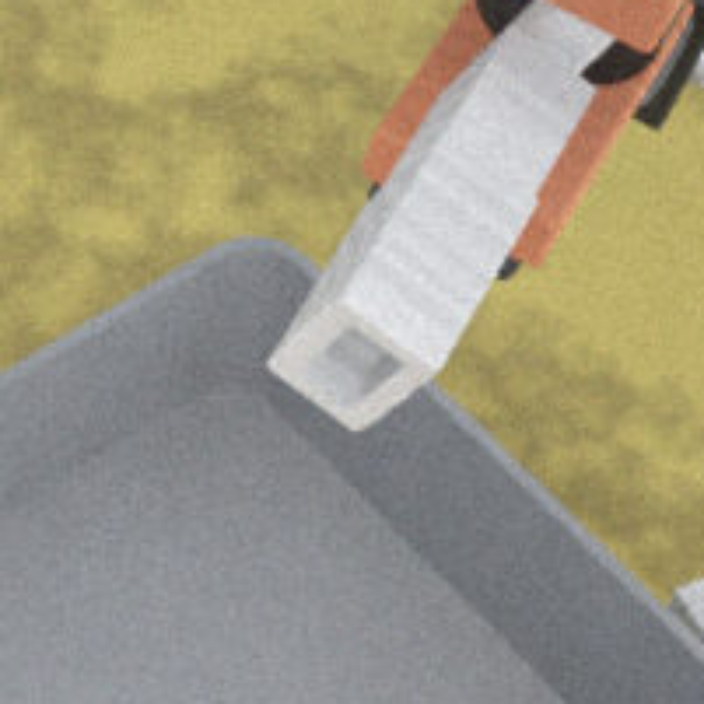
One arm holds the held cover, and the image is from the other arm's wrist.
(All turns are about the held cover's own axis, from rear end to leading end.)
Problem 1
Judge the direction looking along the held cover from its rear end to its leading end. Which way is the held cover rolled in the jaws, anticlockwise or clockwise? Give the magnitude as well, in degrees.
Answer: 15° anticlockwise

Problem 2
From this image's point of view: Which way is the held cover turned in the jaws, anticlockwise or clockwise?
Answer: clockwise

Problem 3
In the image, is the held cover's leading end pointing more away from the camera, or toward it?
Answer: toward

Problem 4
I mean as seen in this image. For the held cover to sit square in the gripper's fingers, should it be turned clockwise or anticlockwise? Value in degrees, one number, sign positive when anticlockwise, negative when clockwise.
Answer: 15

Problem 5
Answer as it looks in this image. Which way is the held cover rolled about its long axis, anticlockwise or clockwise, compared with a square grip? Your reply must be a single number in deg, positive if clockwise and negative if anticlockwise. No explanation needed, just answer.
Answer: 15
